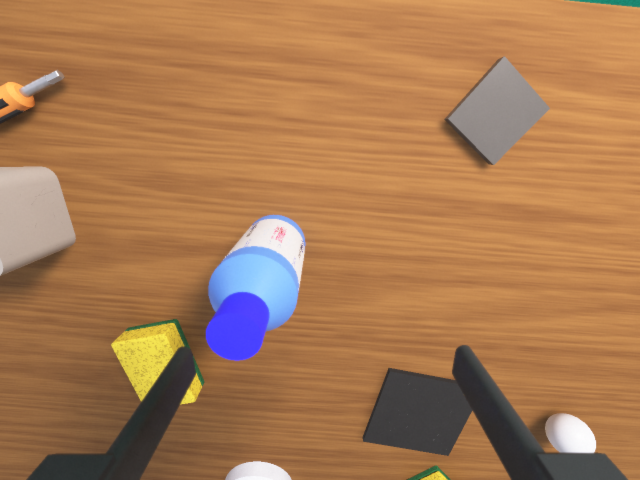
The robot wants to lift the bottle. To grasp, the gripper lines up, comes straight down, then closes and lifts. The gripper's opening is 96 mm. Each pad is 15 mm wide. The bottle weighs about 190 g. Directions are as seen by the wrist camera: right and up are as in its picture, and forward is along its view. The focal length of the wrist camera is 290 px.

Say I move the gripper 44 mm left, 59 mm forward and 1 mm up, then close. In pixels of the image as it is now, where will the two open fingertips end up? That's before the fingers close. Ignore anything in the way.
(163, 317) and (329, 316)

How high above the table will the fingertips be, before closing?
114 mm

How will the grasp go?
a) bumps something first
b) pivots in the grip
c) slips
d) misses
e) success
e

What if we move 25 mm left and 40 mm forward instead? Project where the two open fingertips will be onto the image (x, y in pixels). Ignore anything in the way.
(180, 328) and (368, 327)

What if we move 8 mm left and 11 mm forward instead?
(186, 350) and (420, 349)

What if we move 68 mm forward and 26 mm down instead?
(243, 357) and (401, 356)

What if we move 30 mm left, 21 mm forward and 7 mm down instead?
(147, 358) and (363, 356)

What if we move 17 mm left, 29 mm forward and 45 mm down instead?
(185, 430) and (388, 429)

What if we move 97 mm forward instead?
(253, 304) and (389, 303)

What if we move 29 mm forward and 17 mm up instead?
(222, 298) and (425, 297)

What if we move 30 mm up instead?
(195, 282) and (452, 280)
